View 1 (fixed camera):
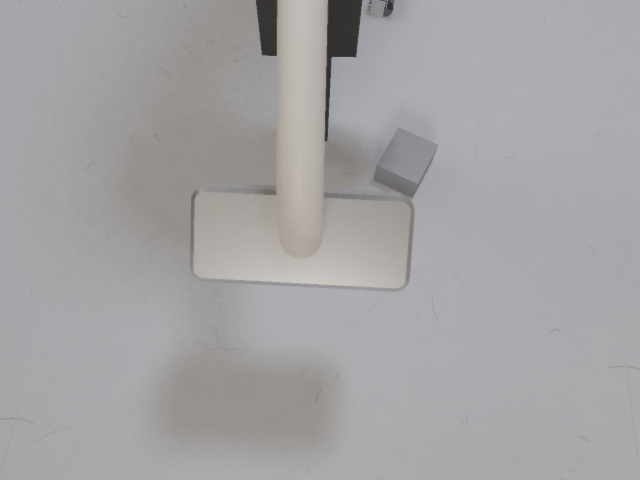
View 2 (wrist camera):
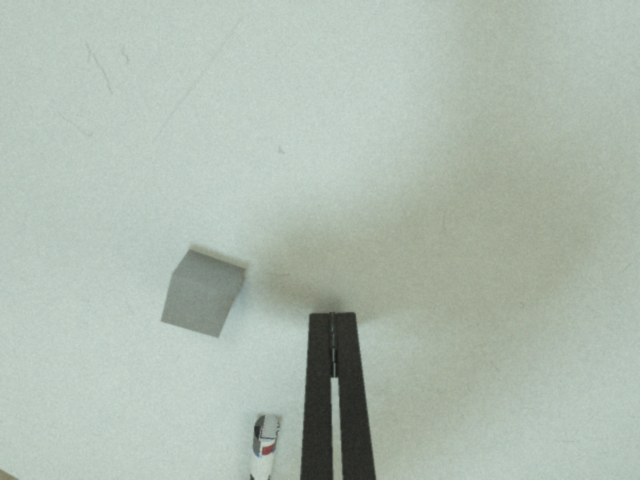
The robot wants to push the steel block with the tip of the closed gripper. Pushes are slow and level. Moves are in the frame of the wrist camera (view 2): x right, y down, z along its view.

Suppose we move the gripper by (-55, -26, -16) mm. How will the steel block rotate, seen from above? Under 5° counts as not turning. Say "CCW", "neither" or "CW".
CCW
